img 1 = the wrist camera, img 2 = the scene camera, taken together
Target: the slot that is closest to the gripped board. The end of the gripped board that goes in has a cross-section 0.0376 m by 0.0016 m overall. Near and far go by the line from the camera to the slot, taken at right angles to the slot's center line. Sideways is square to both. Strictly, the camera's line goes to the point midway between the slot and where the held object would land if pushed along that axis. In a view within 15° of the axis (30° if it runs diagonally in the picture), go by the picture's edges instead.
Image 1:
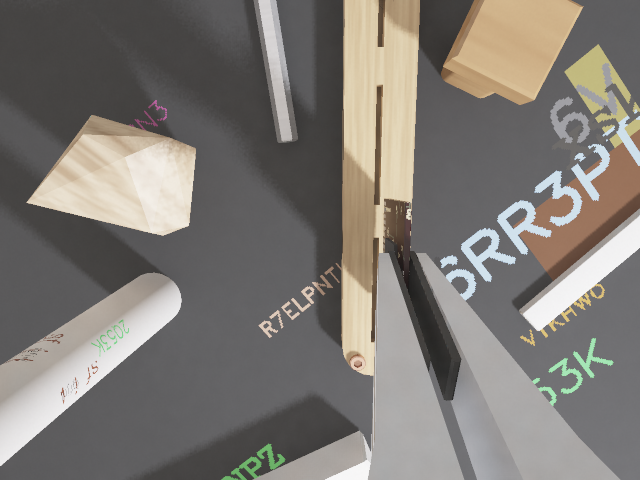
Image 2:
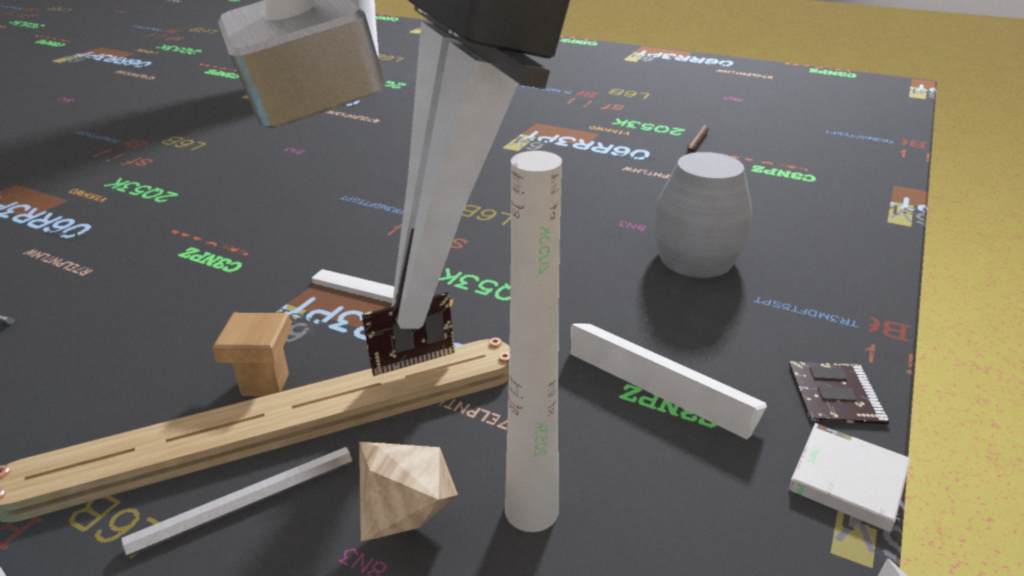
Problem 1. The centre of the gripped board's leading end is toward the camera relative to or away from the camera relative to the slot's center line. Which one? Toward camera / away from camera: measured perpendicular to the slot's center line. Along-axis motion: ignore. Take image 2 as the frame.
toward
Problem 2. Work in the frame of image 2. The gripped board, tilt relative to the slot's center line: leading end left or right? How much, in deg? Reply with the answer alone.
right, 1.9 degrees
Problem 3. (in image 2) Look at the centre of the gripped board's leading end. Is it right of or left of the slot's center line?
left
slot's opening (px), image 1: (375,291)
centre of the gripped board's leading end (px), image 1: (385,255)
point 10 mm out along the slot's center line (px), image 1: (378,300)
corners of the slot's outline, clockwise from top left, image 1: (373,237), (379,237), (376,342), (370,342)
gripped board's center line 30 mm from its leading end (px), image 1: (404,275)
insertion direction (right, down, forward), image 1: [-0.01, -0.19, 0.98]
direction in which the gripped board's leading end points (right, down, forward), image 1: [-0.02, -0.16, 0.99]
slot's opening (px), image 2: (446,366)
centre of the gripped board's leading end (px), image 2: (414,364)
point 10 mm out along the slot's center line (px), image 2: (444,348)
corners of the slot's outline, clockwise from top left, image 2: (404,375), (484,354), (486,356), (405,378)
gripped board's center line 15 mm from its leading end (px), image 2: (410,336)
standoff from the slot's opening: 3.7 mm
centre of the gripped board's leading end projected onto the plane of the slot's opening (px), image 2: (415,370)
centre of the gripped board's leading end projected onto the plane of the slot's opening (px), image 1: (383,253)
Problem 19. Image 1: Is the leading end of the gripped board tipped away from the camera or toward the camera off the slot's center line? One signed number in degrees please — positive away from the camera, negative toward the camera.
1.2
